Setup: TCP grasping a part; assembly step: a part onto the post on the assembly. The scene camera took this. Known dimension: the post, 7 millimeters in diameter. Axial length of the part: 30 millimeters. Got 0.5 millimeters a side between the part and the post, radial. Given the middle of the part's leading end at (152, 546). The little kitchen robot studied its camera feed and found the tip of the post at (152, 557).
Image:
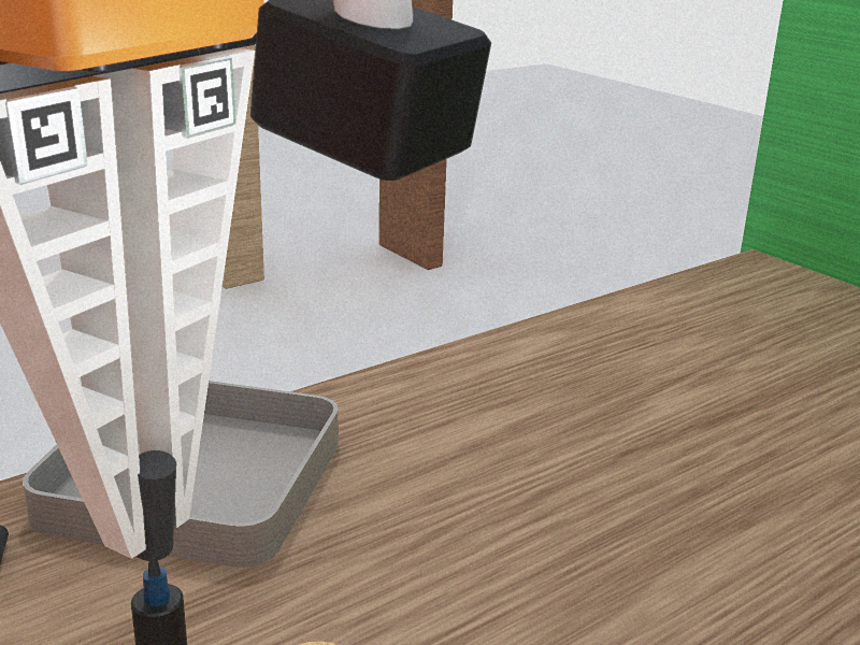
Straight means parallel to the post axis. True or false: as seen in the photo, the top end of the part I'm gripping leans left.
False
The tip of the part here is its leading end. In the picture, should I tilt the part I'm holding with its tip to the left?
No
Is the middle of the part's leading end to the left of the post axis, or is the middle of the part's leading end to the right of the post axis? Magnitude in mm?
right, 0.2 mm
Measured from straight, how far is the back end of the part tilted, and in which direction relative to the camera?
11°, toward the camera
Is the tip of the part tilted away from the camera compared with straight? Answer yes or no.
yes
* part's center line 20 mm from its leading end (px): (153, 493)
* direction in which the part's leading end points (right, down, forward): [-0.17, 0.82, 0.54]
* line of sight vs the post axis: 53 deg
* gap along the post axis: 3.4 mm
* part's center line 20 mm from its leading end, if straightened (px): (146, 485)
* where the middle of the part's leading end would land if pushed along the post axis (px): (153, 556)
